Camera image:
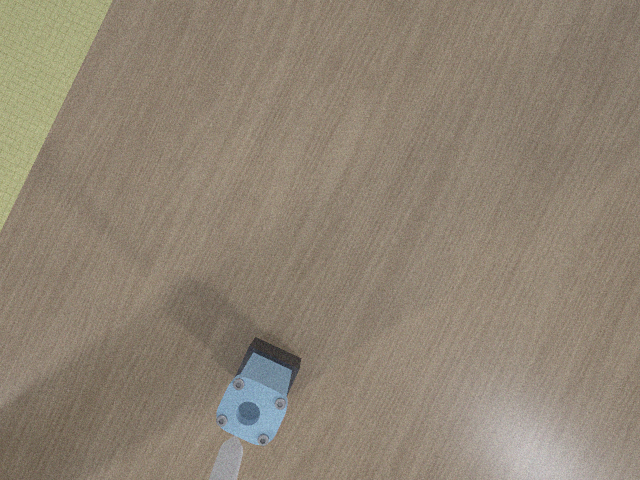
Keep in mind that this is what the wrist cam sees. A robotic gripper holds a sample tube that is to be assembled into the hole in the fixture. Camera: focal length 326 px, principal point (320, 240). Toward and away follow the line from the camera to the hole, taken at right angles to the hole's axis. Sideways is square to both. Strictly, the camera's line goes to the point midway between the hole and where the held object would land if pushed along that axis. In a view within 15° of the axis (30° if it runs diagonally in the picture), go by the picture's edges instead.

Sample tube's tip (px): (235, 438)
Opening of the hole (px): (247, 413)
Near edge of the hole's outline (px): (252, 402)
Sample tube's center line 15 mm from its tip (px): (229, 457)
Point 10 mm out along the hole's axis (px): (244, 422)
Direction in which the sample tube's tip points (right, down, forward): [-0.08, 0.00, 1.00]
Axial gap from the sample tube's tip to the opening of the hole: 28.4 mm
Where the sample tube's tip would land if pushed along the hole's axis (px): (247, 410)
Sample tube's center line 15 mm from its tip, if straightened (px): (226, 457)
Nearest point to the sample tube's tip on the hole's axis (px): (235, 442)

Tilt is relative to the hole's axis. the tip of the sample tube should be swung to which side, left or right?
right

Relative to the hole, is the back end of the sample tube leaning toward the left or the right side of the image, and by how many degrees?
Toward the right side, 4 degrees

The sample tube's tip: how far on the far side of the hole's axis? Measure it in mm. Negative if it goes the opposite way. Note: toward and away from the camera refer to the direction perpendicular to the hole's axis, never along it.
-1.8

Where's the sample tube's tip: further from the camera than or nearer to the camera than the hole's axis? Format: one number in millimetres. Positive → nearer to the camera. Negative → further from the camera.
1.8
